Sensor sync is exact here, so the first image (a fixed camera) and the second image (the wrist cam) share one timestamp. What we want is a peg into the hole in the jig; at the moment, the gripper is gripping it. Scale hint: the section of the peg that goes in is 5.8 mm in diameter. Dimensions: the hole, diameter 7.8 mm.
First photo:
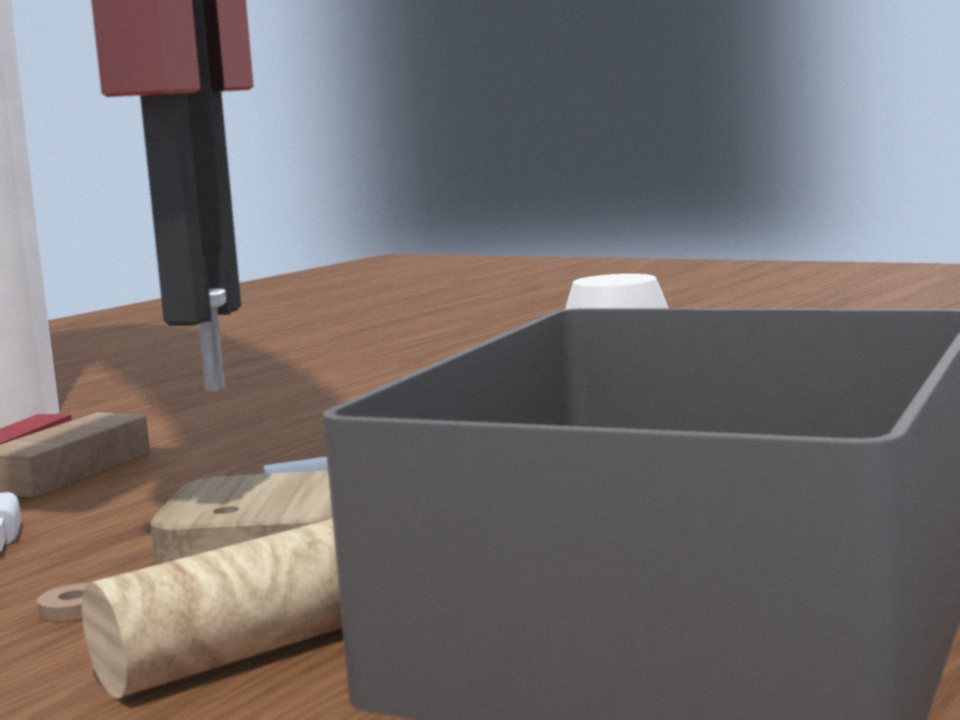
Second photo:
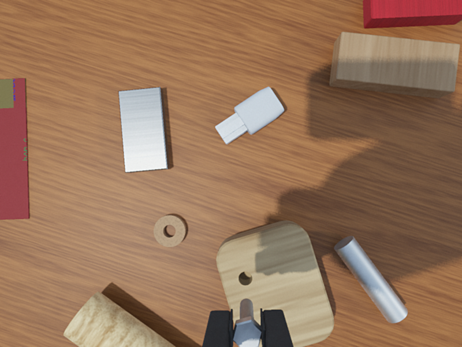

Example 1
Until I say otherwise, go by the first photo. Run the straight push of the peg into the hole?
Yes. It's lined up and straight, so slide it straight in.
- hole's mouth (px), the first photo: (225, 510)
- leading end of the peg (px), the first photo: (215, 389)
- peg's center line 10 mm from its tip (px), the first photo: (211, 356)
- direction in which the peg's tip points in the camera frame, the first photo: [0.06, 0.98, 0.19]
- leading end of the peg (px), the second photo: (246, 304)
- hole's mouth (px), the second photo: (245, 278)
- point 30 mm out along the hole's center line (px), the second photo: (246, 297)
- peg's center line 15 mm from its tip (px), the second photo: (246, 319)
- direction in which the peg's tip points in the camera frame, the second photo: [0.03, 0.00, 1.00]
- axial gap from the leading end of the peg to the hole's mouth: 36.9 mm
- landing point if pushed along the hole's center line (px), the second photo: (245, 279)
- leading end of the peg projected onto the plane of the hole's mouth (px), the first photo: (228, 510)
